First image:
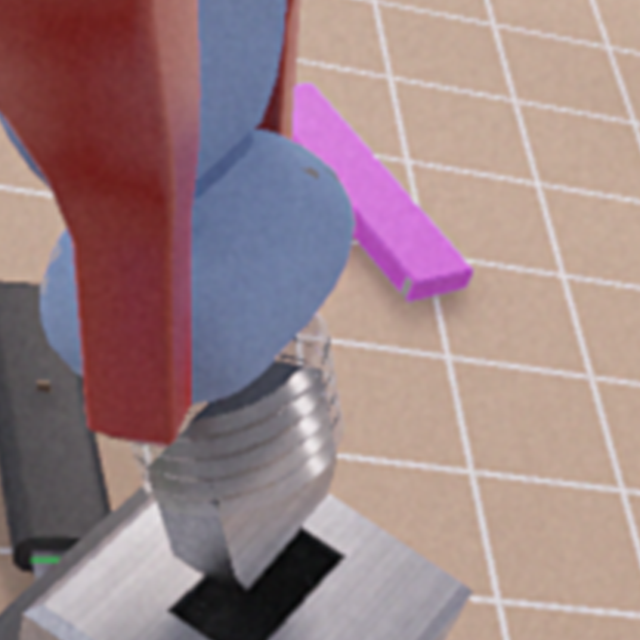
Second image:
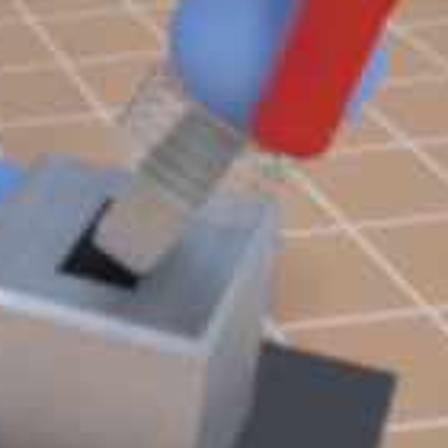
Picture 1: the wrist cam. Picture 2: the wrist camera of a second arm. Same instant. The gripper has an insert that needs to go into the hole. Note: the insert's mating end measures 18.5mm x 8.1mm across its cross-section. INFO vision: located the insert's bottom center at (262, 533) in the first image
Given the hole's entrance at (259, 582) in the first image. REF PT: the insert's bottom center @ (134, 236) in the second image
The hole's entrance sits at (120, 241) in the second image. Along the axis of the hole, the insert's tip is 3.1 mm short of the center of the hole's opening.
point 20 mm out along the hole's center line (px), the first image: (313, 438)
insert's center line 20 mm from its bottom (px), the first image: (221, 365)
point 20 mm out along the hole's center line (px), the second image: (133, 102)
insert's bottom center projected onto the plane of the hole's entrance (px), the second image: (132, 257)
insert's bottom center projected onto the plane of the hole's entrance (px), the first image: (255, 554)
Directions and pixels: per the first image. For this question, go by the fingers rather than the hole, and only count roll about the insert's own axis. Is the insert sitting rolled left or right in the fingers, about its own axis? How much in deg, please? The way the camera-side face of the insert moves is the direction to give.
left, 20°
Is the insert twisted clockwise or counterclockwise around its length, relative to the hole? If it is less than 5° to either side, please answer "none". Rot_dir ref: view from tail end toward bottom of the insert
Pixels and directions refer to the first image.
none
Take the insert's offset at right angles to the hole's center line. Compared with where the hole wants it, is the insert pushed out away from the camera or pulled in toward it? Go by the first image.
Pushed out
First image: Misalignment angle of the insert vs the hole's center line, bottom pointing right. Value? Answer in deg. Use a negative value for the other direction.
26
